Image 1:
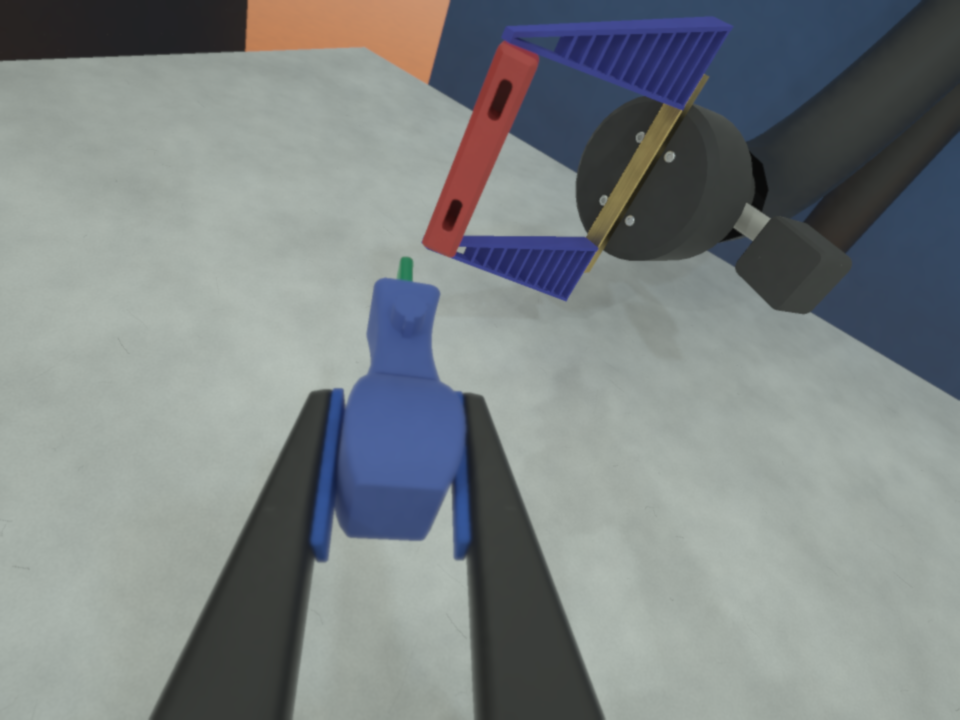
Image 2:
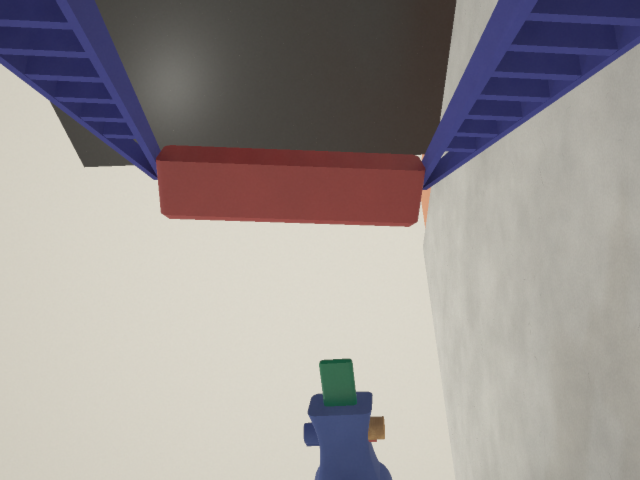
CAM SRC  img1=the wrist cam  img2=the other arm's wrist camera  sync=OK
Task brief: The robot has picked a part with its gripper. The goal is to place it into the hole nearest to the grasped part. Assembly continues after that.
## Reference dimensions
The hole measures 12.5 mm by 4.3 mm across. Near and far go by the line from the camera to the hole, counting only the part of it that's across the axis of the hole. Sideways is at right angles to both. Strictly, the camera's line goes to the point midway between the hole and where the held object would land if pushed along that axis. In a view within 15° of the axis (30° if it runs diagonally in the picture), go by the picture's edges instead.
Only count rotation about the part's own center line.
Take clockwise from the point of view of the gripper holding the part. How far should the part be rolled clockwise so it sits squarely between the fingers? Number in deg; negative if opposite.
-8
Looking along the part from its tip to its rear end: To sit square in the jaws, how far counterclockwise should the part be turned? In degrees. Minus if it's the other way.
-8
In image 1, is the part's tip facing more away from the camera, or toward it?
away
